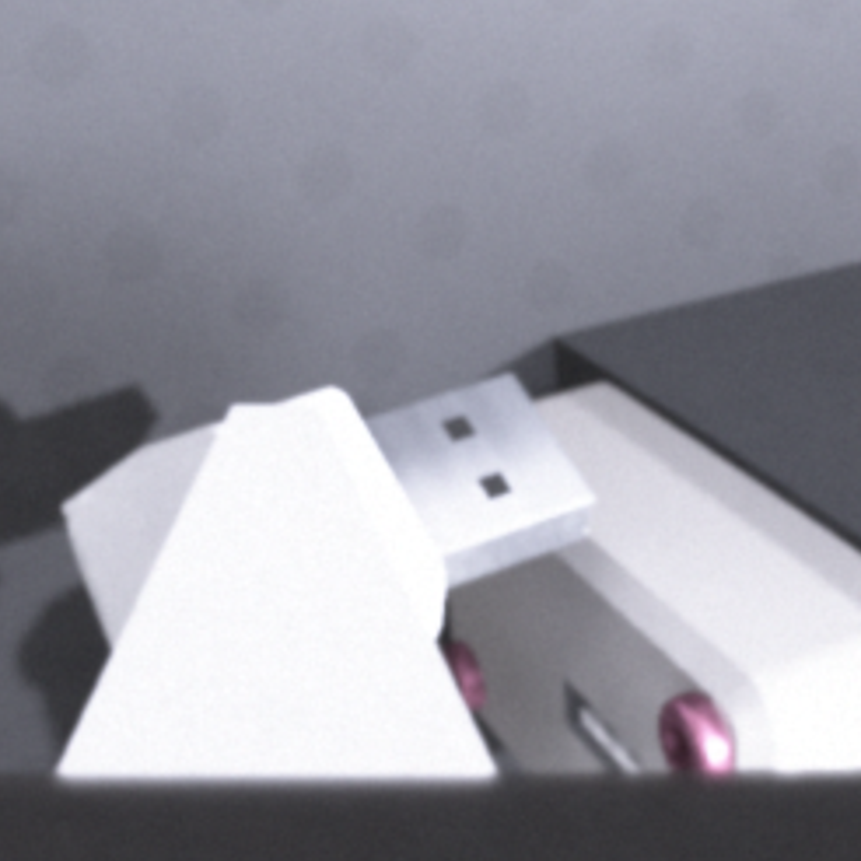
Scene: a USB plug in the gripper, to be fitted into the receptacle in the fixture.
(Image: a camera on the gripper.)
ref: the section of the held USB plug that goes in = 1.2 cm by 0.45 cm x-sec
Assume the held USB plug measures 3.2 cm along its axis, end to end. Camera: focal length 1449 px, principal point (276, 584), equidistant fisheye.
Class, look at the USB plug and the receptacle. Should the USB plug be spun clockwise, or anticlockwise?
anticlockwise

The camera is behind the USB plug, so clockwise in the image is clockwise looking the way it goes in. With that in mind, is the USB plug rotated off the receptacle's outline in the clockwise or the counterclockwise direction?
It's rotated off in the clockwise direction.

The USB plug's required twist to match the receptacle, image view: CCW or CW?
CCW

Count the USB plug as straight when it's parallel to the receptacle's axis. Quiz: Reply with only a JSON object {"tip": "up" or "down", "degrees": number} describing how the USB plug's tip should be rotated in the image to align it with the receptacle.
{"tip": "down", "degrees": 2}

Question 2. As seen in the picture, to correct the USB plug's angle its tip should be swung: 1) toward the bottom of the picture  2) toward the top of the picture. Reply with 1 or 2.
1

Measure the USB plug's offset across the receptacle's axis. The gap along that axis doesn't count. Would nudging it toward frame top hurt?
Yes

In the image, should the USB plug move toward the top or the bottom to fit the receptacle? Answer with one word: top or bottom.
bottom

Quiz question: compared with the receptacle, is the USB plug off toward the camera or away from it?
Toward it

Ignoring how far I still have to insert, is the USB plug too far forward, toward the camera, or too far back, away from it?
It's too far forward.
